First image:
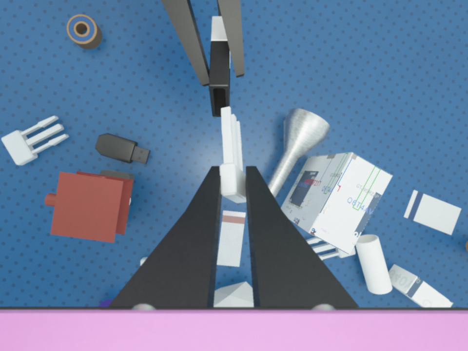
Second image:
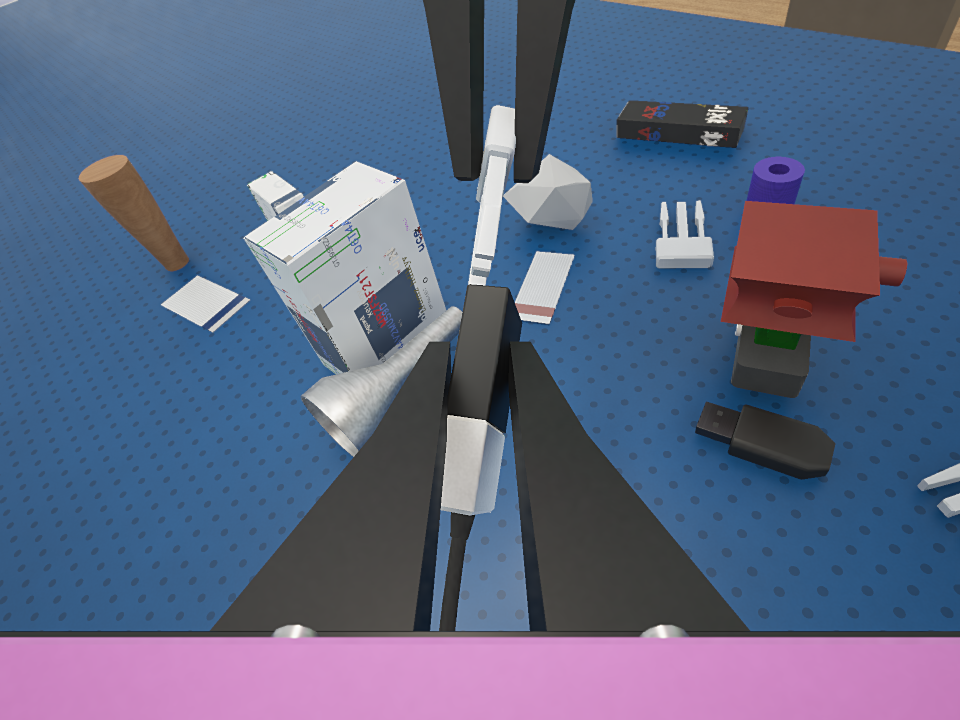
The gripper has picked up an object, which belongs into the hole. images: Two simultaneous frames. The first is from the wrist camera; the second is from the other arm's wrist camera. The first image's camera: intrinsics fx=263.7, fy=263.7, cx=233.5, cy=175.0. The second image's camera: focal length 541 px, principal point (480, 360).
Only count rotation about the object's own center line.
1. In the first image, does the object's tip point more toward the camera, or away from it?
Away
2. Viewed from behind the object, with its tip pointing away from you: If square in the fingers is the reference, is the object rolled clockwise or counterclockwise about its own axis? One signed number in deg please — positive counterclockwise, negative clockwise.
17
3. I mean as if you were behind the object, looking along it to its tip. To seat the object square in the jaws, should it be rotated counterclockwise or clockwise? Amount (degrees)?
17 deg clockwise
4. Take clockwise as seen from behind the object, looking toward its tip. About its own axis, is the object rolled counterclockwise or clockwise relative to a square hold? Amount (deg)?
17 deg counterclockwise
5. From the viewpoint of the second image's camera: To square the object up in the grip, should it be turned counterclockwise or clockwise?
Counterclockwise
